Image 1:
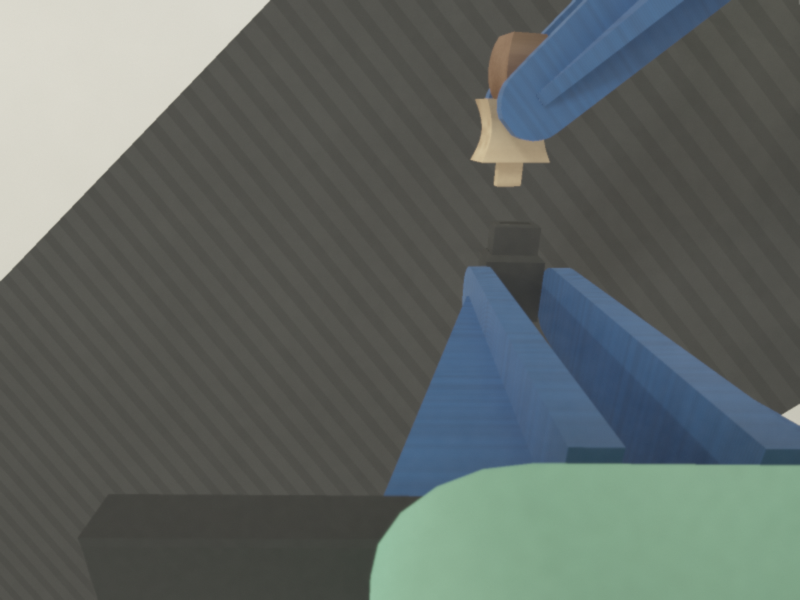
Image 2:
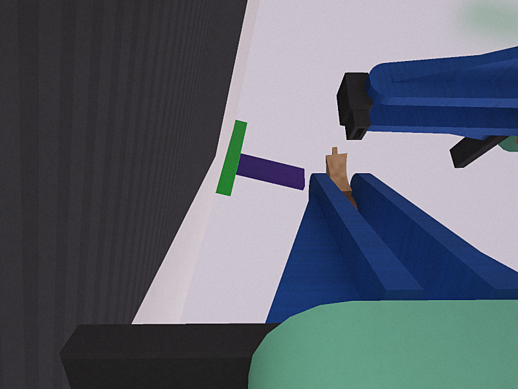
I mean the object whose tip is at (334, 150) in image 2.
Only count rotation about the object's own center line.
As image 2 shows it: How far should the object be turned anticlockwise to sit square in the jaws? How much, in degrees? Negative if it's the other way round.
-13

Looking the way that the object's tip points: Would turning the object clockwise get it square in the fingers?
Yes

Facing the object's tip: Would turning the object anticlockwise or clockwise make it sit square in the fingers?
Anticlockwise

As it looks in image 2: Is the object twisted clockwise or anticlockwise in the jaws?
Anticlockwise
